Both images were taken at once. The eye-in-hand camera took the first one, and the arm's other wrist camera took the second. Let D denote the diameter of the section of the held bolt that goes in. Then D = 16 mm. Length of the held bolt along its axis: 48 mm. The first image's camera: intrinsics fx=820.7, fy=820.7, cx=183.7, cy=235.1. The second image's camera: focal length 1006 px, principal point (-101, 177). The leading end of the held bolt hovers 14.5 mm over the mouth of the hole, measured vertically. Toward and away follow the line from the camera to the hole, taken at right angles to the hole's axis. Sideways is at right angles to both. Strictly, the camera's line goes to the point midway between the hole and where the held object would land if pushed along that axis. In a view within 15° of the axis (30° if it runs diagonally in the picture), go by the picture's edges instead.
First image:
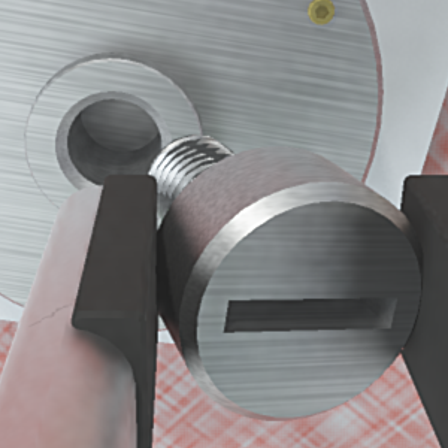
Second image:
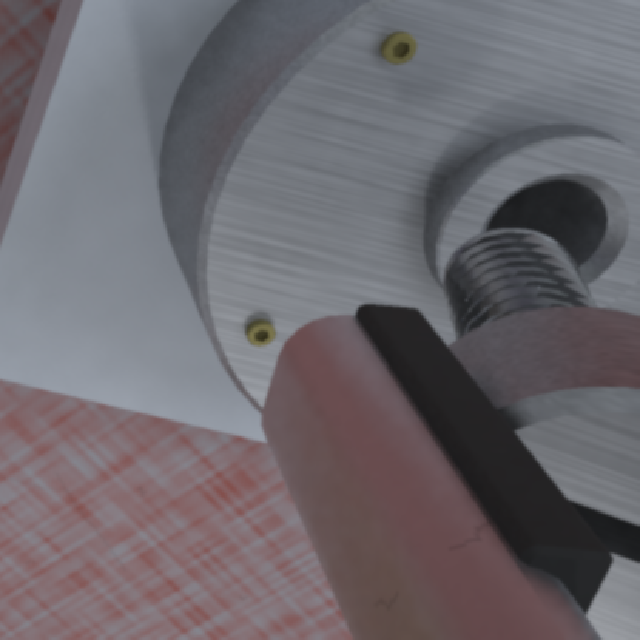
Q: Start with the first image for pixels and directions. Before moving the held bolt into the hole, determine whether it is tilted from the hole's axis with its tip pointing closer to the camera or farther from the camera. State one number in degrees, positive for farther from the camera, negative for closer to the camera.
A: 4

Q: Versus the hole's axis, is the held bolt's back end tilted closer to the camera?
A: yes

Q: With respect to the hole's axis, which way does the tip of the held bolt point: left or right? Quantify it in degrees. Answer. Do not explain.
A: left, 16°

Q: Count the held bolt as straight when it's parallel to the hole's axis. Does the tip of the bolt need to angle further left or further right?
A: Further right
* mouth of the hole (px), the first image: (113, 148)
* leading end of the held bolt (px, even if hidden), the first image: (192, 179)
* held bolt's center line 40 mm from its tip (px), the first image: (285, 284)
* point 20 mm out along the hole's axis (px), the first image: (103, 190)
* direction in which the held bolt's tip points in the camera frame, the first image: [-0.27, -0.38, 0.88]
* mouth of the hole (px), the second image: (552, 238)
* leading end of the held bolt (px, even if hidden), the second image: (507, 277)
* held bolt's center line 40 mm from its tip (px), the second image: (584, 476)
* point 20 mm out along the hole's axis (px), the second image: (636, 312)
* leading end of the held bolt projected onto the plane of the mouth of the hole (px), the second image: (457, 227)
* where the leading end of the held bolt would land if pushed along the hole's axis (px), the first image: (191, 150)
